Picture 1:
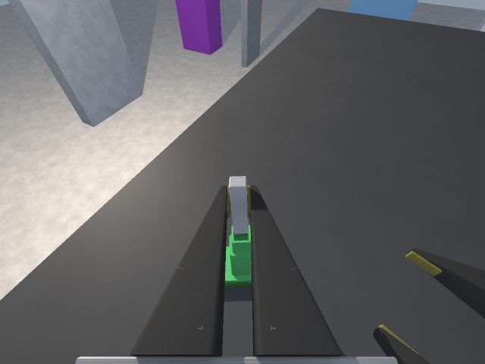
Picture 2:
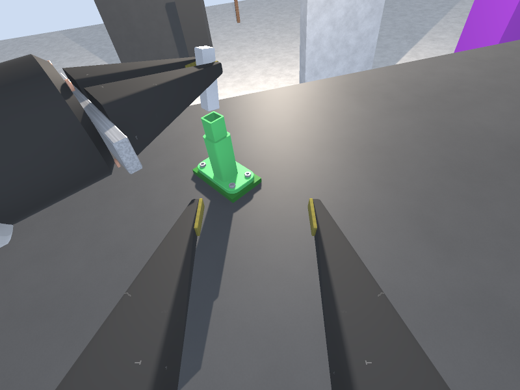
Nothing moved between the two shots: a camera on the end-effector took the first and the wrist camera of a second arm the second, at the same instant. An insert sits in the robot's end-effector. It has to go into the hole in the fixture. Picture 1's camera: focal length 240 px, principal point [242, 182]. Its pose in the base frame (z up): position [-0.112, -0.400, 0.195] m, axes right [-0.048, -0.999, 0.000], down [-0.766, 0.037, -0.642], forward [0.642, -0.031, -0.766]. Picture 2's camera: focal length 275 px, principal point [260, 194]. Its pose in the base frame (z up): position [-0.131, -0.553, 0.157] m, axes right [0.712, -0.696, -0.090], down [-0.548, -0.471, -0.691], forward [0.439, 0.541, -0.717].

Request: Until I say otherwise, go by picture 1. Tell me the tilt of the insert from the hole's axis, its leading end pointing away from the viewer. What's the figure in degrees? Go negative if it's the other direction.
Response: -10

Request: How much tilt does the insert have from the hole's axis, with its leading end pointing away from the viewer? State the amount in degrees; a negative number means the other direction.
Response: -10
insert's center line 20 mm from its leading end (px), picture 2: [207, 77]
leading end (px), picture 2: [210, 108]
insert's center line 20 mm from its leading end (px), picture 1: [239, 204]

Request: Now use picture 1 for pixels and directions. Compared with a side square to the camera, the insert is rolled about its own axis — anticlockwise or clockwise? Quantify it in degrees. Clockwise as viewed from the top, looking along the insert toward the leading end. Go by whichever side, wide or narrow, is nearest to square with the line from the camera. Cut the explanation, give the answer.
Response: clockwise, 4°
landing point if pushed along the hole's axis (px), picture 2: [212, 117]

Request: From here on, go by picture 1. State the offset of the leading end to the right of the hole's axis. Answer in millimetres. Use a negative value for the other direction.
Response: 0
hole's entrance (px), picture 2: [212, 117]

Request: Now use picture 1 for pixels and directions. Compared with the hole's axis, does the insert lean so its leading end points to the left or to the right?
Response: right

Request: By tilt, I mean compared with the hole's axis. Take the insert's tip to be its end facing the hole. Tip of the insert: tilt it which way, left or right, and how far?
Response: 2° to the left
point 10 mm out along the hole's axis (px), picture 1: [241, 225]
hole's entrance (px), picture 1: [241, 233]
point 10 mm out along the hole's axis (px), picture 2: [209, 103]
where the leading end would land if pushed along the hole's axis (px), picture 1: [241, 233]
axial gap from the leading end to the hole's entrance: 6 mm
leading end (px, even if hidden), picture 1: [241, 228]
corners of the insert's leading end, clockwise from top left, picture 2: [202, 108], [212, 105], [218, 108], [208, 111]
